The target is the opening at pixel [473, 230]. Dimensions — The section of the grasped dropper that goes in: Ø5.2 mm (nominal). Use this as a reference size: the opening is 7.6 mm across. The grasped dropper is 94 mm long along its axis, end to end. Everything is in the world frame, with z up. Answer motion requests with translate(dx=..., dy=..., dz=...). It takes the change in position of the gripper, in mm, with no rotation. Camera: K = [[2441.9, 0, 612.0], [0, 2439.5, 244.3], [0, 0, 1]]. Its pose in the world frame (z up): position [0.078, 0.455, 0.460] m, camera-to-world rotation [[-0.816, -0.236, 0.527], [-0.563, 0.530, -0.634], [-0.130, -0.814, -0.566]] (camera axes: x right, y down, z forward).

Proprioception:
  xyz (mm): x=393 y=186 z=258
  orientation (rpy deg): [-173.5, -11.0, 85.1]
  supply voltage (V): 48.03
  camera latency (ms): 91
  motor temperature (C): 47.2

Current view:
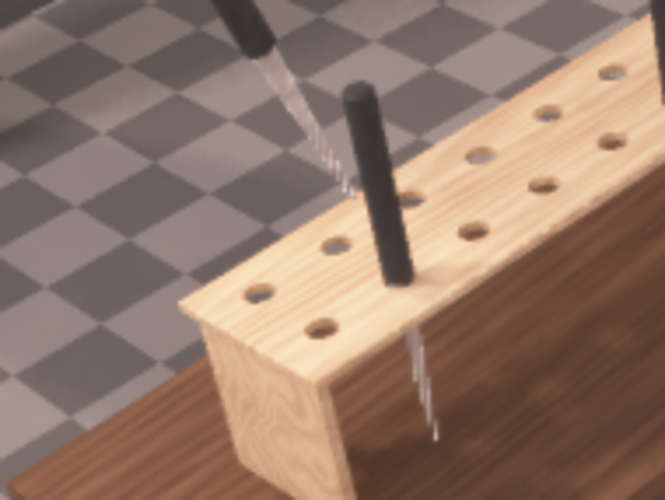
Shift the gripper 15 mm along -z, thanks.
translate(dx=0, dy=0, dz=-15)
